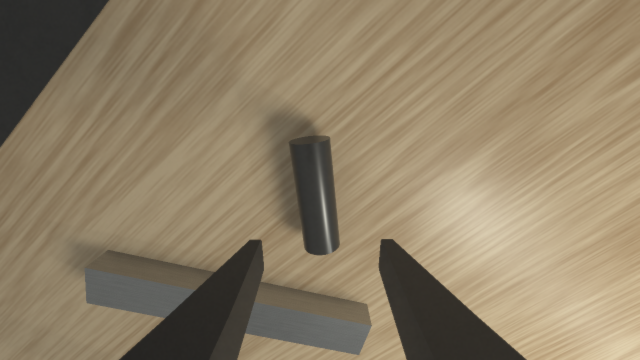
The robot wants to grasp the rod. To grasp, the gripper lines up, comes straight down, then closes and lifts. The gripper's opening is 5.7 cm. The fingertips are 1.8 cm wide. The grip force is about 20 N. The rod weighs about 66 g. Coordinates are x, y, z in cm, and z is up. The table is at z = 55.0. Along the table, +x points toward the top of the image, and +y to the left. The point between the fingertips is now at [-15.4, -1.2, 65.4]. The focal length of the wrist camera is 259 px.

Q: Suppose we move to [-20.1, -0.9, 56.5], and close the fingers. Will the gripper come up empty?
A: No

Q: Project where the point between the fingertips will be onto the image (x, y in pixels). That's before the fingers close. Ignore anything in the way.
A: [317, 237]

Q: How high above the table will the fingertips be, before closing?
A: 1.5 cm
